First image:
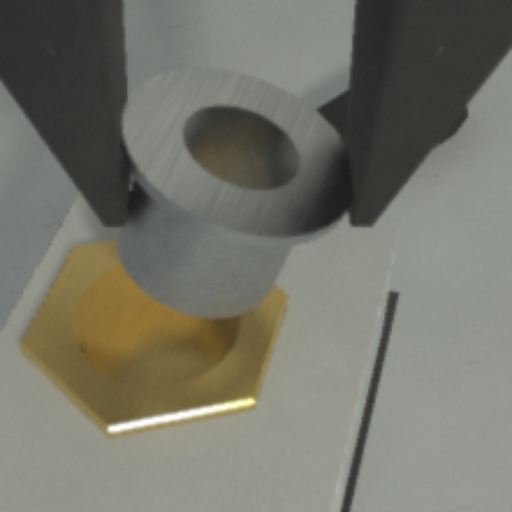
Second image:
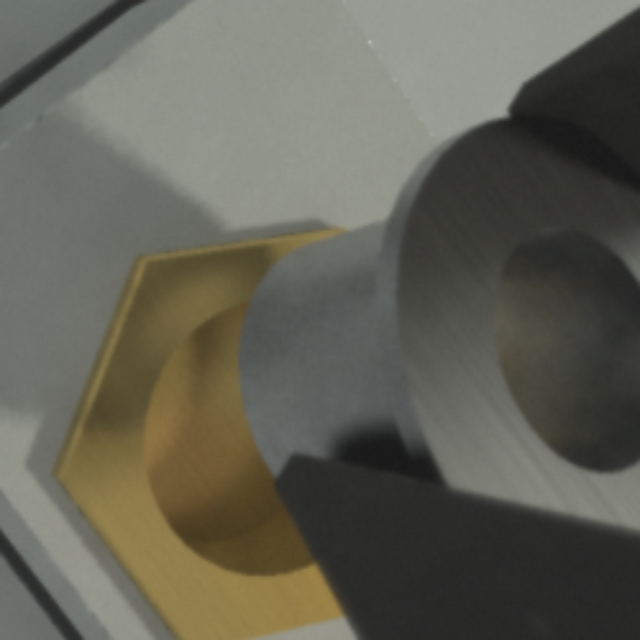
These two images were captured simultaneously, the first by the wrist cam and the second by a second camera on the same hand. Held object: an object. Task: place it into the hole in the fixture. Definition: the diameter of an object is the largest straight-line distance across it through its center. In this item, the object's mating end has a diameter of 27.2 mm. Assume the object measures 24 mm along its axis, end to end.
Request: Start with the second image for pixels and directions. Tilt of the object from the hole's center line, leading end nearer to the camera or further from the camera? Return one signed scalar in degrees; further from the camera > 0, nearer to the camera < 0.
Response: -5
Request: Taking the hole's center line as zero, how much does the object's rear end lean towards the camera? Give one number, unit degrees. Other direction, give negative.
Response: -5
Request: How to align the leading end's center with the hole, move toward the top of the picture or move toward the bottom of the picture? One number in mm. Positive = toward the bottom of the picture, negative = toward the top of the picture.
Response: 7.5
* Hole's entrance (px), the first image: [157, 318]
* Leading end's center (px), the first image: [196, 252]
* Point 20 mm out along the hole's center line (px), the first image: [152, 235]
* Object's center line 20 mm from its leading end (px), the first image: [234, 165]
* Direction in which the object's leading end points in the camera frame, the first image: [-0.29, 0.71, 0.64]
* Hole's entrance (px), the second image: [271, 437]
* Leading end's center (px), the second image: [358, 382]
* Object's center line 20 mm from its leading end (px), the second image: [540, 354]
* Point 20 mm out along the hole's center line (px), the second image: [391, 480]
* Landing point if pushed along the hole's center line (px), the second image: [285, 365]
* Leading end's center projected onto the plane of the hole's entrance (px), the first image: [197, 304]
